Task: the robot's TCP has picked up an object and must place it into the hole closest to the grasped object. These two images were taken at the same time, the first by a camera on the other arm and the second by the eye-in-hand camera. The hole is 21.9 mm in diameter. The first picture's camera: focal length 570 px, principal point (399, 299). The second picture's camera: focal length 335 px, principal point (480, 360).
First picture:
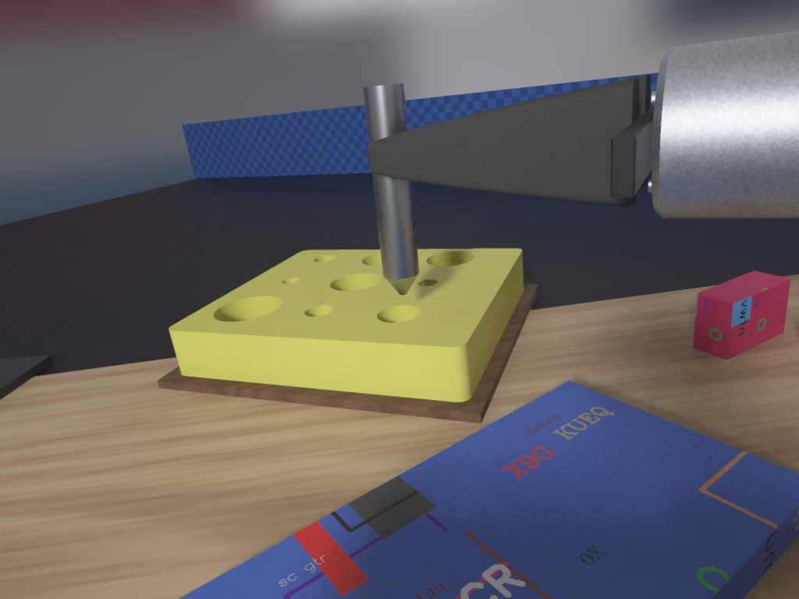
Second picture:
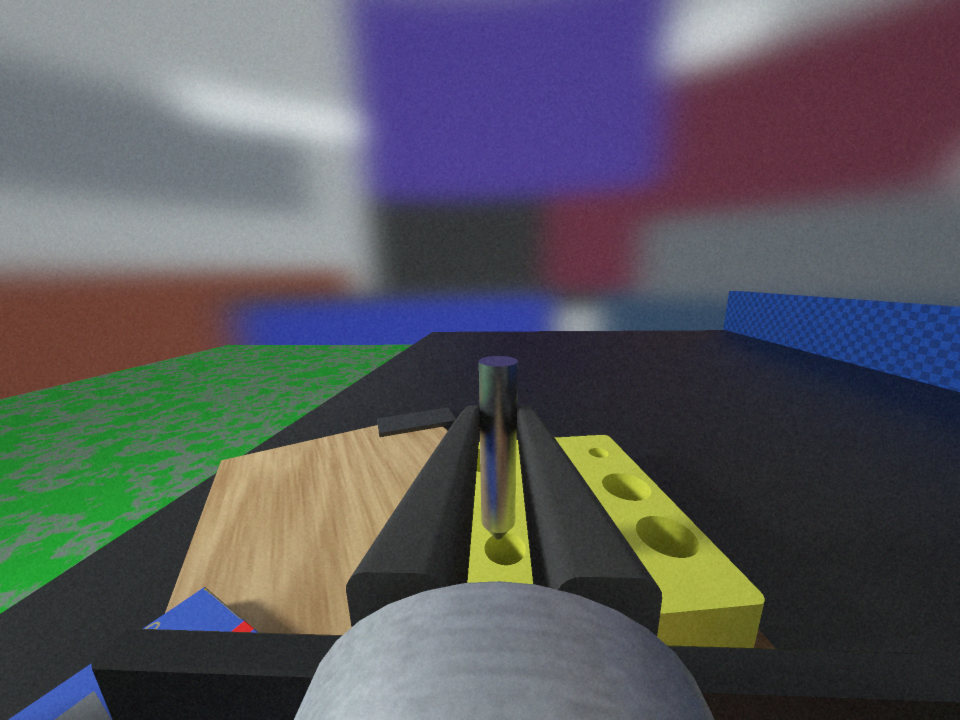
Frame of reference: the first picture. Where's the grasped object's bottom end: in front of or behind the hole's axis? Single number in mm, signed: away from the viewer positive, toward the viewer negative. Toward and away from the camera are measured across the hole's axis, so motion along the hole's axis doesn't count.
-5.9

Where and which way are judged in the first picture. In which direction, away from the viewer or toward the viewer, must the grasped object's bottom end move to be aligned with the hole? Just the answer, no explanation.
away

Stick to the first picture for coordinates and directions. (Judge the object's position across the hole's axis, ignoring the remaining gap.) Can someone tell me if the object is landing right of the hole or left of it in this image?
It's landing right of it.

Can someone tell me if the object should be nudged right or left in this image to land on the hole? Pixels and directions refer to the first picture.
It should be nudged left.

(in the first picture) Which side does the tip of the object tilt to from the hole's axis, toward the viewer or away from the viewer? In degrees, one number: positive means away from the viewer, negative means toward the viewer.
0

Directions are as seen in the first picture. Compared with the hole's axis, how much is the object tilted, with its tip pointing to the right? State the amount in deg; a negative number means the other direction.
-1

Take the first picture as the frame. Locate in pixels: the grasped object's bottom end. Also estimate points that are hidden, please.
(403, 293)

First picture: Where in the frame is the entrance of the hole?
(398, 313)

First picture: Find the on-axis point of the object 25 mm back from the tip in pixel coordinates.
(398, 242)

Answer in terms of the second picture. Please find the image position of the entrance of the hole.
(504, 548)

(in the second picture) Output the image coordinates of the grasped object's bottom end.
(498, 536)

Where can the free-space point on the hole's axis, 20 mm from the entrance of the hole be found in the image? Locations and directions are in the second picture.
(504, 515)

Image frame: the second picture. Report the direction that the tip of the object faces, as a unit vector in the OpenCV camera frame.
[0.01, 0.96, 0.26]

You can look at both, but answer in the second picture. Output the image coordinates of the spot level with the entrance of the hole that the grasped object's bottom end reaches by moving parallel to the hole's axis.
(498, 556)

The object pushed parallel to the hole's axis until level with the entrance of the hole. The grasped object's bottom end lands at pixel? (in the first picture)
(406, 317)
